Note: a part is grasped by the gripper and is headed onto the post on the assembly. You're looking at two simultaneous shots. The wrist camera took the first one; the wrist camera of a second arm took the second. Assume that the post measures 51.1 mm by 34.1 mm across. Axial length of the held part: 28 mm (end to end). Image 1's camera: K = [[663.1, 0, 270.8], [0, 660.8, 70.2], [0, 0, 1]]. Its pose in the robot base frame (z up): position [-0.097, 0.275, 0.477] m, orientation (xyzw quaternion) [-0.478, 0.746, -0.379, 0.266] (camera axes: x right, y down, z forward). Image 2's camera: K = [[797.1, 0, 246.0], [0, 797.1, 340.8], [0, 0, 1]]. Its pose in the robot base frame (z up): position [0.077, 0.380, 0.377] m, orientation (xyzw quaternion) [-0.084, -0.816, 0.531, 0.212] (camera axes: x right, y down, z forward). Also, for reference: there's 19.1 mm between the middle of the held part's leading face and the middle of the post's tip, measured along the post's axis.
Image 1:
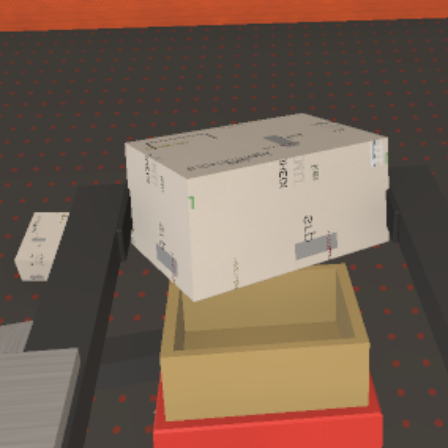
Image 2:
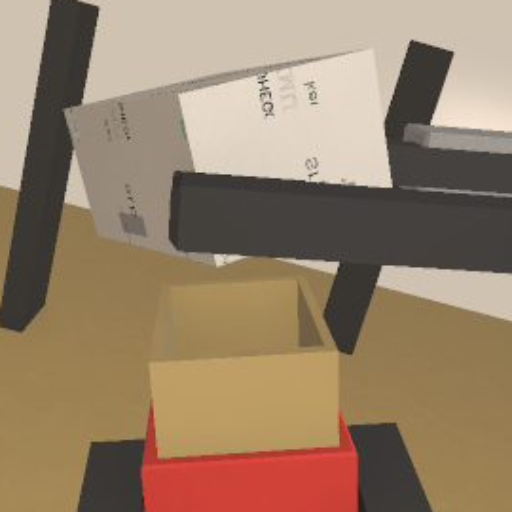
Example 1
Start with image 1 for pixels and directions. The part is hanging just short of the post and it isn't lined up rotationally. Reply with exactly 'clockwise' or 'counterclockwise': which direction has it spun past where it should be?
counterclockwise
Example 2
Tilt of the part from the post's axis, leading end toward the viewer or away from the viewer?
toward
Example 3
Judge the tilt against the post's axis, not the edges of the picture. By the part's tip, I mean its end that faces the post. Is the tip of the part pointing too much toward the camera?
Yes
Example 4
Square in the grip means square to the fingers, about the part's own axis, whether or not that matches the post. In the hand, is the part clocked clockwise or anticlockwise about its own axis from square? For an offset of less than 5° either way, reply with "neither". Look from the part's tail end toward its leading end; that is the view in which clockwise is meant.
anticlockwise
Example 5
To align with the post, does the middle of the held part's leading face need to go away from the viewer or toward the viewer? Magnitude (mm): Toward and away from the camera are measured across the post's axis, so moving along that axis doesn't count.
0.1 mm toward
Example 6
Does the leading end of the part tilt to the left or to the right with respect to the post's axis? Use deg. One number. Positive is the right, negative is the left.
-0.1
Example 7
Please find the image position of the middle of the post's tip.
(261, 305)
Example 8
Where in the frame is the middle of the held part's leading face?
(259, 243)
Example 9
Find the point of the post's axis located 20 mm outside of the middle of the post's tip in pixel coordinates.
(259, 240)
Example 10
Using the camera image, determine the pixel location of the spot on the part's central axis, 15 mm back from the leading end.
(256, 187)
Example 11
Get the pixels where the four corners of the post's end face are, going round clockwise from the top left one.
(170, 274), (345, 263), (369, 342), (159, 357)
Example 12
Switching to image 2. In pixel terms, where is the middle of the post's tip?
(237, 312)
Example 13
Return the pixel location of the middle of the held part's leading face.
(232, 222)
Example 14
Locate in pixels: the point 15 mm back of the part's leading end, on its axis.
(216, 147)
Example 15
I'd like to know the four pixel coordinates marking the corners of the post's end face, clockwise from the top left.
(162, 283), (304, 275), (338, 350), (148, 362)
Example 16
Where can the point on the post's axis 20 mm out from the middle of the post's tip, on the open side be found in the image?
(232, 217)
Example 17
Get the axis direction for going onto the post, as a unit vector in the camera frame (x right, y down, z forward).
[0.05, 0.94, 0.35]
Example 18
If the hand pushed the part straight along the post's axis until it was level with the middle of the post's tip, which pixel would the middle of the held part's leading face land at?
(237, 312)
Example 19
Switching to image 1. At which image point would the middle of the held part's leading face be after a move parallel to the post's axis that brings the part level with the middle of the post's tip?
(261, 305)
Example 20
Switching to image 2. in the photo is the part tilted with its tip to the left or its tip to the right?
right
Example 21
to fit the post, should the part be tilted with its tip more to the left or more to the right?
left
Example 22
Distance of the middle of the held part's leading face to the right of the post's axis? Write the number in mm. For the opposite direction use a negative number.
-0.1
